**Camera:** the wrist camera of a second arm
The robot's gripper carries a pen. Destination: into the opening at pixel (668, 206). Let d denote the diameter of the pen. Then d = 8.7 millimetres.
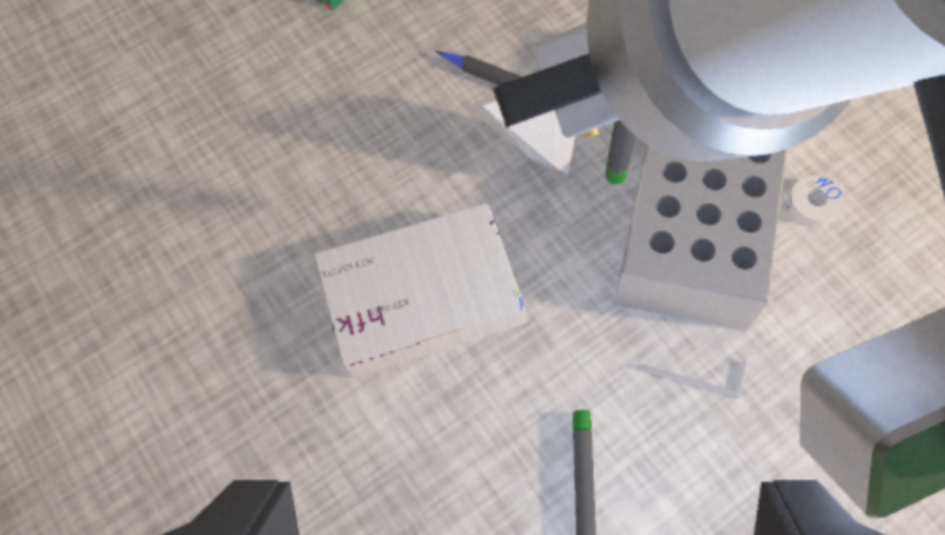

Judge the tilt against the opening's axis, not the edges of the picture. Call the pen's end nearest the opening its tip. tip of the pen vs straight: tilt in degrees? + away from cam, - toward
+3°
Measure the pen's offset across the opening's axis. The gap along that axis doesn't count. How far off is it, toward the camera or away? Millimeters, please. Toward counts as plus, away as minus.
+13.6 mm
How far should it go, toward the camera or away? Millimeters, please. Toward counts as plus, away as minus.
-13.6 mm
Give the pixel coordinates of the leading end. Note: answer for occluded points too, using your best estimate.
[615, 176]
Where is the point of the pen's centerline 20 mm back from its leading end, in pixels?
[621, 149]
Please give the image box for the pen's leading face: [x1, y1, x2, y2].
[607, 168, 623, 183]
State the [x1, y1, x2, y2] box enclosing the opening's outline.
[655, 195, 681, 217]
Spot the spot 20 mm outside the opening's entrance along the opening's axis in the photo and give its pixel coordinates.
[676, 182]
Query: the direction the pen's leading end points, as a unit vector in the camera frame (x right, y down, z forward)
[-0.01, 0.25, 0.97]
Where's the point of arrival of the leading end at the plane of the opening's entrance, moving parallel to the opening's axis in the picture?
[608, 220]
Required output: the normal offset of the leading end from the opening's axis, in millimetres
28.3 mm
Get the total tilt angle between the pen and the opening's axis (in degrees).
4°
